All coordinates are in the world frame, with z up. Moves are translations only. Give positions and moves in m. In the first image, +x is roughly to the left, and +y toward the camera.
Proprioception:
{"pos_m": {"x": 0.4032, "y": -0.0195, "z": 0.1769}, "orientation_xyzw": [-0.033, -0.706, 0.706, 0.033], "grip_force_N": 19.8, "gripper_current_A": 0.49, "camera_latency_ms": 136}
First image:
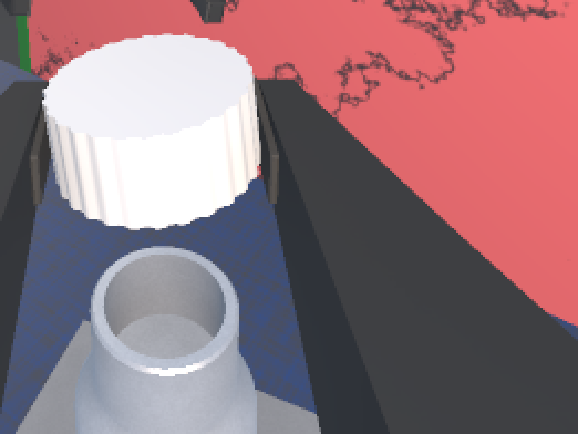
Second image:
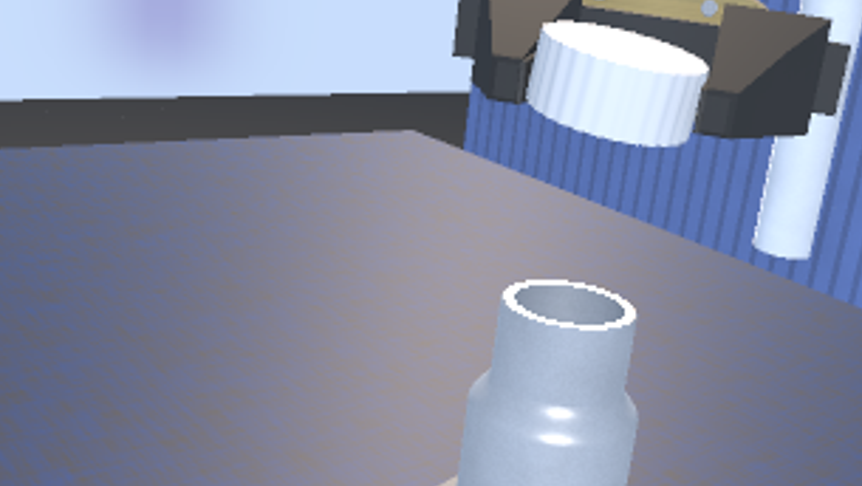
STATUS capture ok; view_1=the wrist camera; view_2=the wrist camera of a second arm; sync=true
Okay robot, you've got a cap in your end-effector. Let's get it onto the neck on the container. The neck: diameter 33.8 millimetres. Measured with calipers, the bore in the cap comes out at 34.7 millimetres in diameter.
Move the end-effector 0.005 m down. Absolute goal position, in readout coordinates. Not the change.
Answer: {"x": 0.4032, "y": -0.0195, "z": 0.1719}
